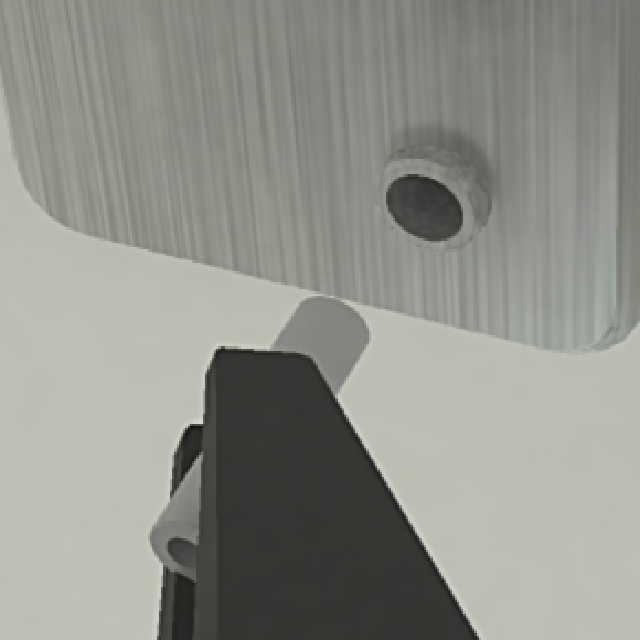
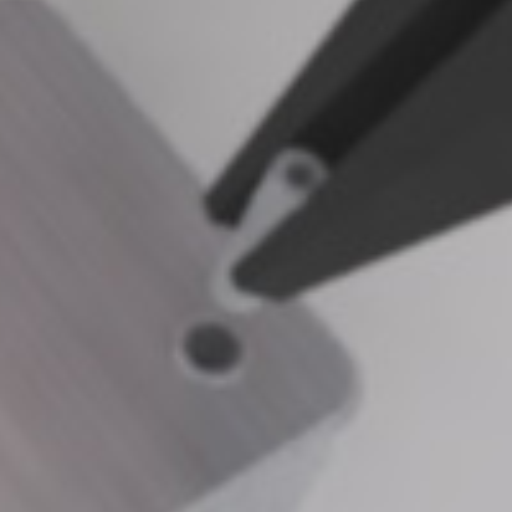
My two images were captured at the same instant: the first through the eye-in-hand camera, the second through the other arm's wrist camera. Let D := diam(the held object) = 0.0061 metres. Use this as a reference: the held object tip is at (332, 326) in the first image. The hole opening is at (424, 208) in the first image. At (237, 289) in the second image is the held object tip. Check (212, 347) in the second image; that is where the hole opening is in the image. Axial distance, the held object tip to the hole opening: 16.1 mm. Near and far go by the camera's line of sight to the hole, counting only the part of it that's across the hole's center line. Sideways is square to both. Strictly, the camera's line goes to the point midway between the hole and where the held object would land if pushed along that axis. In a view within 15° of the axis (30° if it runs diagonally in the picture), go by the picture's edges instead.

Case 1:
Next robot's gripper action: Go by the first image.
Tilt the held object's back end 4° left, pivoting on its tip. Move the held object 0.6 mm toward the camera. Then slide it straight in.
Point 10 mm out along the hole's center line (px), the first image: (370, 278)
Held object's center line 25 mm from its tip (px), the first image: (192, 545)
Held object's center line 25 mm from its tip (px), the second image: (298, 179)
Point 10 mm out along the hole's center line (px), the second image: (227, 309)
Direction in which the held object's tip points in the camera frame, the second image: [-0.09, 0.51, 0.86]
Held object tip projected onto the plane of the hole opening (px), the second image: (212, 351)
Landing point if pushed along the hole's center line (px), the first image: (420, 211)
